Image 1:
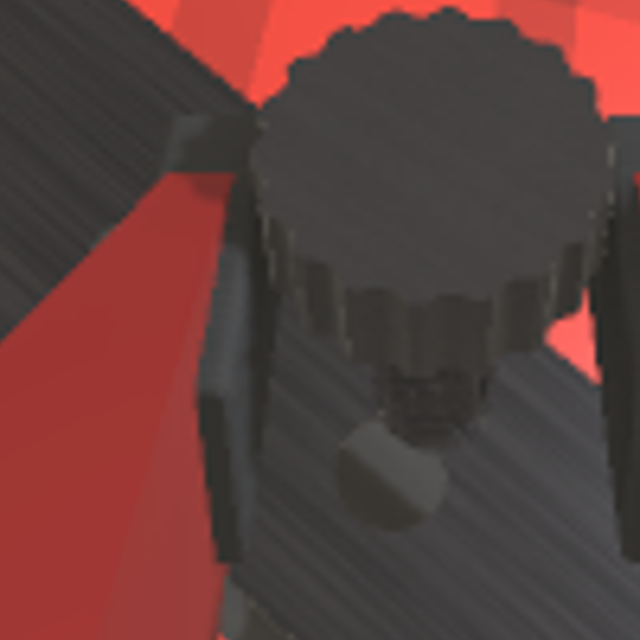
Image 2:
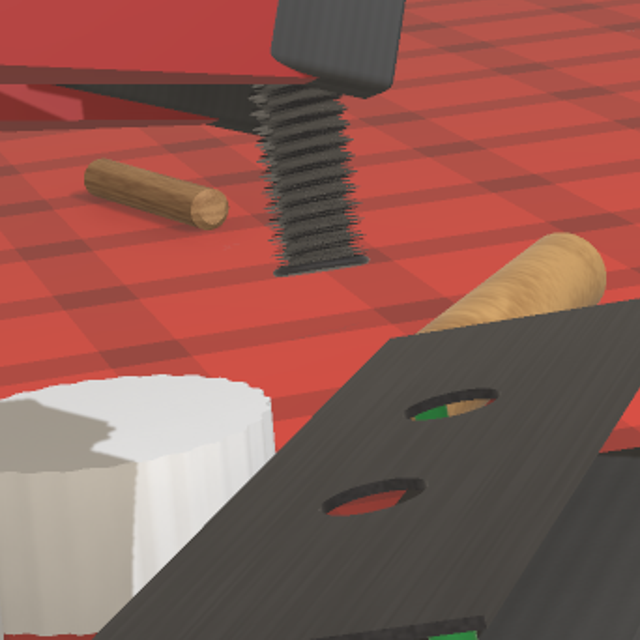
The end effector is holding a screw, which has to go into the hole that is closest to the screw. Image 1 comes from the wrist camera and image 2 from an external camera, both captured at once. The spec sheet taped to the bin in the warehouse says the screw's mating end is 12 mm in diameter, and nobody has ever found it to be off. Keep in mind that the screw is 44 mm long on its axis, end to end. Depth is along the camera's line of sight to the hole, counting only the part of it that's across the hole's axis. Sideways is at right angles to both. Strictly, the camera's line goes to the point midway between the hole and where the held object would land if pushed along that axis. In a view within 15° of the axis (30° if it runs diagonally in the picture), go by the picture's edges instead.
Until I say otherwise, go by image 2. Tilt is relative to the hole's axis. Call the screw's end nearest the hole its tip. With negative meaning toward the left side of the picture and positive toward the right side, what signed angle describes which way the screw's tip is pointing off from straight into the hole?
-4°
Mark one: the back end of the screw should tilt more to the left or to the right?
left
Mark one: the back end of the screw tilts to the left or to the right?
right
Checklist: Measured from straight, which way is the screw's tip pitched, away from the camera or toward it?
The tip is pitched 12° toward the camera.
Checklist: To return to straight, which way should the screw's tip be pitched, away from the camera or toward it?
The tip should be pitched 12° away from the camera.
